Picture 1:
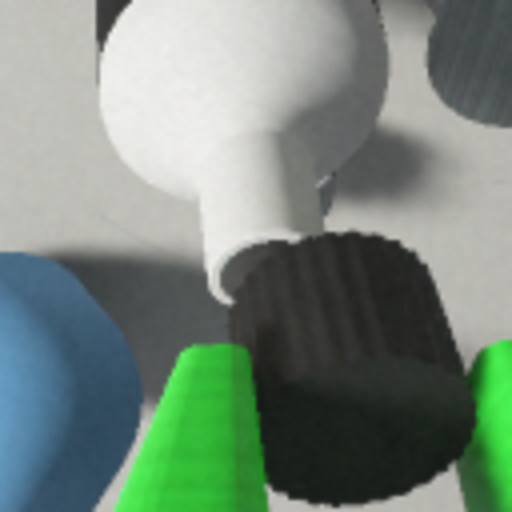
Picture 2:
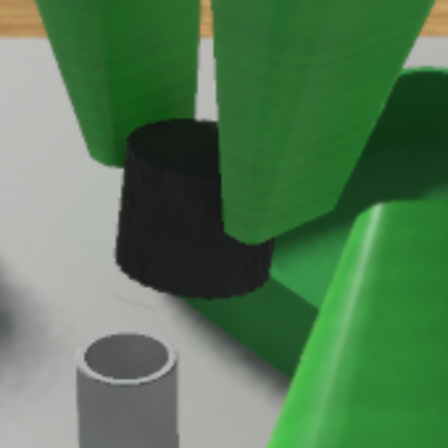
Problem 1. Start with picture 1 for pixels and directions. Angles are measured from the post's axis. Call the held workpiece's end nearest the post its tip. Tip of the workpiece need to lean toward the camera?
Yes
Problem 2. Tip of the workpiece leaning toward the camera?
No
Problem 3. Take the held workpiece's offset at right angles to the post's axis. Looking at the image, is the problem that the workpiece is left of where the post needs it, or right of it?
It's right of it.
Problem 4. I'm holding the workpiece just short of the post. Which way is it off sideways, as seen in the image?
Right.
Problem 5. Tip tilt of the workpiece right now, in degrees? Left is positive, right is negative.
+2°
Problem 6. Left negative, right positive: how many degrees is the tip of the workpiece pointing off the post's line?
-2°
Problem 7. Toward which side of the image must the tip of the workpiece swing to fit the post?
Right
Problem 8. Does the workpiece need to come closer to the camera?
No.
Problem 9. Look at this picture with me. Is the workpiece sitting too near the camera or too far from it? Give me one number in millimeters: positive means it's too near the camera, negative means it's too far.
+7 mm
